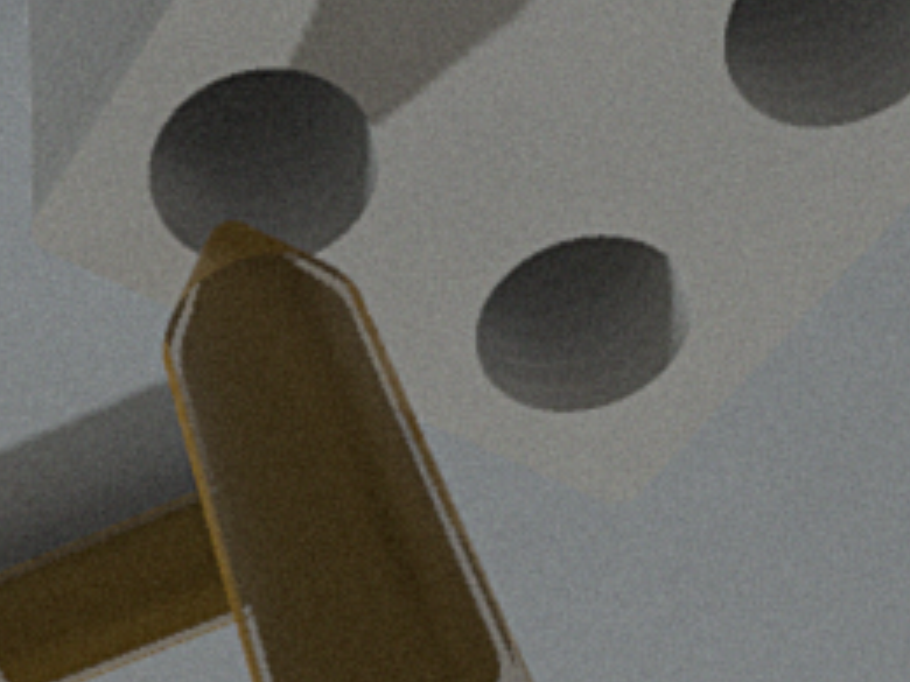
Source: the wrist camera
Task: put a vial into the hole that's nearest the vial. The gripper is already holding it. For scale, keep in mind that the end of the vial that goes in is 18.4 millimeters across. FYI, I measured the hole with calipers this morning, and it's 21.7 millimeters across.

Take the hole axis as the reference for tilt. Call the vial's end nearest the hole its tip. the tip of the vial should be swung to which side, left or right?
right
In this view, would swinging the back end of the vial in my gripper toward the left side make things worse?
No
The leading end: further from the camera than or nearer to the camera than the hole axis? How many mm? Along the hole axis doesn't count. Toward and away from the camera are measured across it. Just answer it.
Further, 5.4 mm
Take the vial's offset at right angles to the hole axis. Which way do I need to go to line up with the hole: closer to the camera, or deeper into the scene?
Closer to the camera.
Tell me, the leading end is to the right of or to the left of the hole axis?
Left
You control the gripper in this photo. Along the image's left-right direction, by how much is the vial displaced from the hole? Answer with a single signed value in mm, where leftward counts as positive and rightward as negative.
+4.3 mm
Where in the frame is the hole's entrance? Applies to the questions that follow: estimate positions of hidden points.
x=263, y=171
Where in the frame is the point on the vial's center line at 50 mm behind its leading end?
x=360, y=604
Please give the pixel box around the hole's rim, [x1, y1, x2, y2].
[149, 68, 379, 267]
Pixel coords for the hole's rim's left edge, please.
x=150, y=194
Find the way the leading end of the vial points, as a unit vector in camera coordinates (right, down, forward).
[-0.13, -0.58, 0.81]
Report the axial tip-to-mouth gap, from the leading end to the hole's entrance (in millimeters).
2.3 mm
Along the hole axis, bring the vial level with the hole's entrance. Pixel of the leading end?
x=228, y=228
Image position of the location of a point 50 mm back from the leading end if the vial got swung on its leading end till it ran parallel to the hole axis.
x=296, y=610
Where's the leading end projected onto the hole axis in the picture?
x=266, y=184
